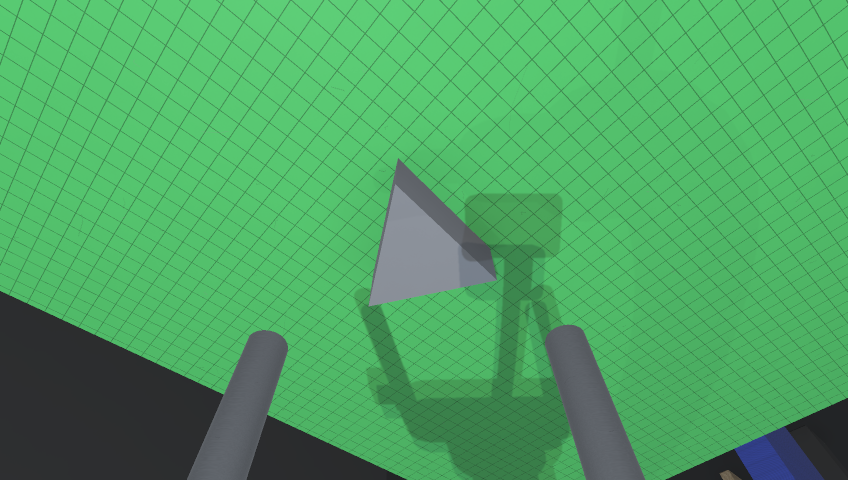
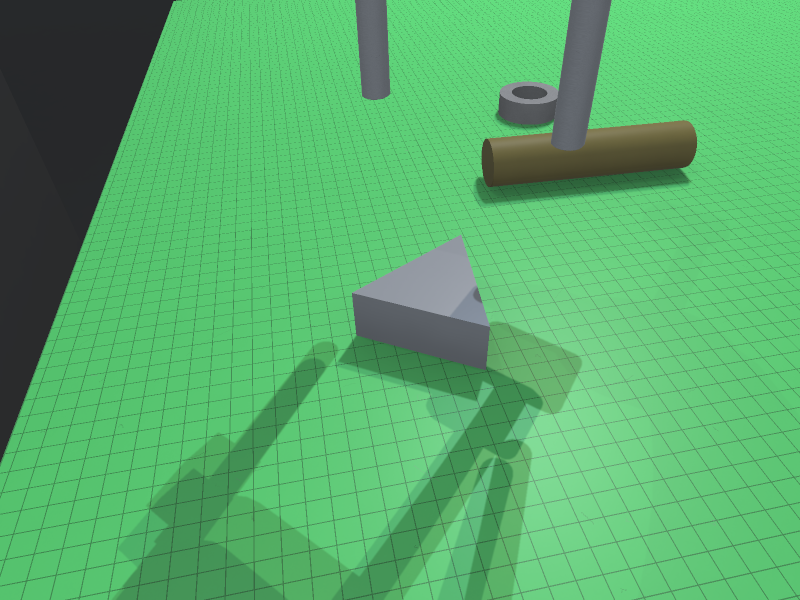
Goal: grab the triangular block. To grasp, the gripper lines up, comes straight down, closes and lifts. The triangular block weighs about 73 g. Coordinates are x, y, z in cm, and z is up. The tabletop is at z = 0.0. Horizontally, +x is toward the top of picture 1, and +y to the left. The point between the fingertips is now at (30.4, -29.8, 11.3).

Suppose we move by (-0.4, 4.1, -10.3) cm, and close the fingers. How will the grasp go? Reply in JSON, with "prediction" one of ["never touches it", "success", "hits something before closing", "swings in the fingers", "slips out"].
{"prediction": "hits something before closing"}
